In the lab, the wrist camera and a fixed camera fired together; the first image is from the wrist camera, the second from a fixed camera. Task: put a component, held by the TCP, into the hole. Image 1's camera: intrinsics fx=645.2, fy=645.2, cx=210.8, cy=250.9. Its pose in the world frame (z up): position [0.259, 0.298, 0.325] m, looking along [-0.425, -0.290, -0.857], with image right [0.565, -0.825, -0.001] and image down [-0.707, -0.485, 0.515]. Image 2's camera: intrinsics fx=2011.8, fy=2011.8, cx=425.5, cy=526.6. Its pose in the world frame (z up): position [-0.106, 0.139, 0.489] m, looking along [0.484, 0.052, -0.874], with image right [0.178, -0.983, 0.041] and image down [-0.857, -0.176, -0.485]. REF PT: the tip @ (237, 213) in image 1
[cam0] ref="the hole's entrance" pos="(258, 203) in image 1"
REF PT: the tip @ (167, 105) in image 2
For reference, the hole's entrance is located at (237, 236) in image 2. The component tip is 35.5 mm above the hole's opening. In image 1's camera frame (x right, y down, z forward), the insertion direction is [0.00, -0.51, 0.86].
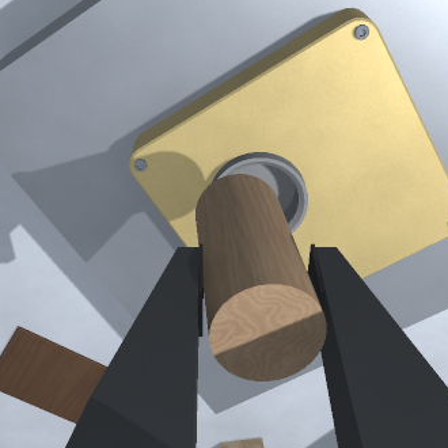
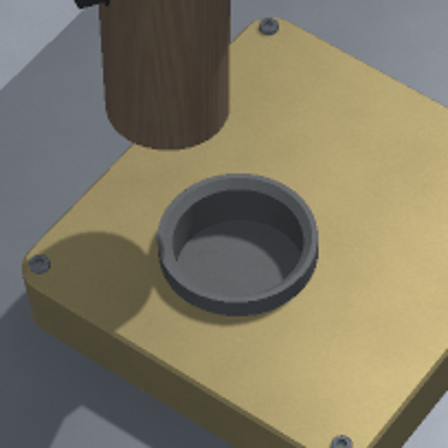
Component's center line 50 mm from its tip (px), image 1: (257, 294)
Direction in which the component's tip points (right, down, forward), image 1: [-0.07, -0.47, 0.88]
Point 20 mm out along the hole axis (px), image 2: (234, 183)
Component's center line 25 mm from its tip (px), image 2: (165, 20)
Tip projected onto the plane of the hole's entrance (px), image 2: (178, 204)
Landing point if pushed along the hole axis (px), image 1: (234, 169)
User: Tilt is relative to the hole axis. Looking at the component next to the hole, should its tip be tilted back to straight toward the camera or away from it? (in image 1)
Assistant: Its tip should be tilted back toward the camera.
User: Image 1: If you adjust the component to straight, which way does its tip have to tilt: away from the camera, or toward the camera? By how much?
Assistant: Toward the camera, 2 degrees
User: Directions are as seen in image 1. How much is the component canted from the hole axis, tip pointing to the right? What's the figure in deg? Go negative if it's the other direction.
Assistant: -4
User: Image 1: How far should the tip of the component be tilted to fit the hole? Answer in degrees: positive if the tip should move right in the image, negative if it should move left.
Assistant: +4°
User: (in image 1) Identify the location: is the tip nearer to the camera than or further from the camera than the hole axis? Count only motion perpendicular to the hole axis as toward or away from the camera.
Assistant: Nearer
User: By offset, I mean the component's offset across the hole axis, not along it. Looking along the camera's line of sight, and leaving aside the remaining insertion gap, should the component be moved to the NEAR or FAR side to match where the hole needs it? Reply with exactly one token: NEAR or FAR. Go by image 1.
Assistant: FAR
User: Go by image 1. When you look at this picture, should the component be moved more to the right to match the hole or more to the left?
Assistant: right
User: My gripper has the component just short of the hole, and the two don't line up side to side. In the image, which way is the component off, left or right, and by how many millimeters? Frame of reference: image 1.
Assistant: Left, 7.7 mm
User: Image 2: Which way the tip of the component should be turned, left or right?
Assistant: It should be turned to the right.
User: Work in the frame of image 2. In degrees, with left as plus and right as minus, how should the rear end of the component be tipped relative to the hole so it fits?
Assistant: +3°
